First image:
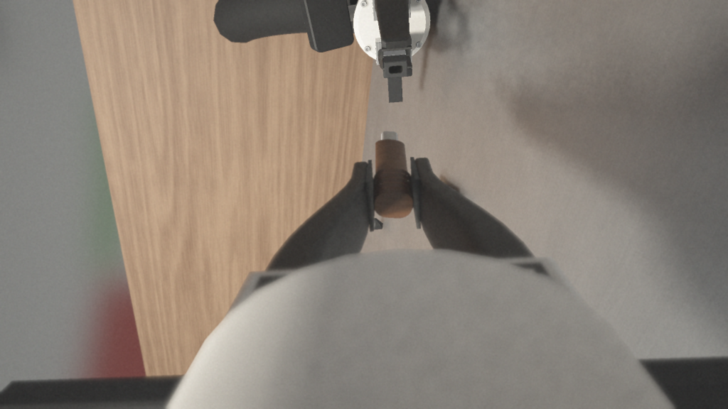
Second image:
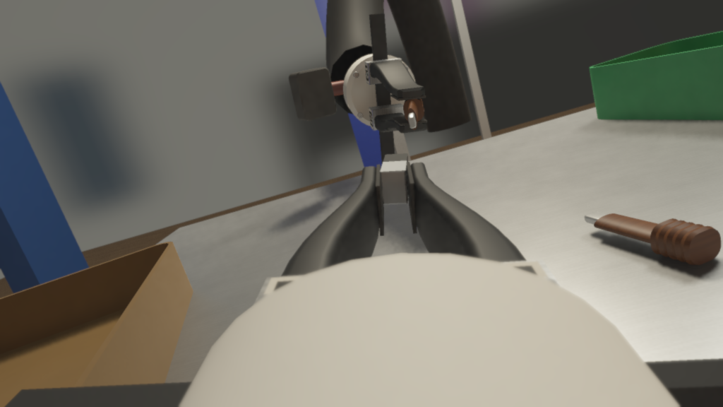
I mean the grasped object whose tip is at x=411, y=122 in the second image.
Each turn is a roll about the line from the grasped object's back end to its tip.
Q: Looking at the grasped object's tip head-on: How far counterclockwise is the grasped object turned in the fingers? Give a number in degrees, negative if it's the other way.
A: 9

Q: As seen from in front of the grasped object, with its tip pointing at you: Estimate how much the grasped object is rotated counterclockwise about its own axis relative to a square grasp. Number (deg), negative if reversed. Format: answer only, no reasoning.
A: 9
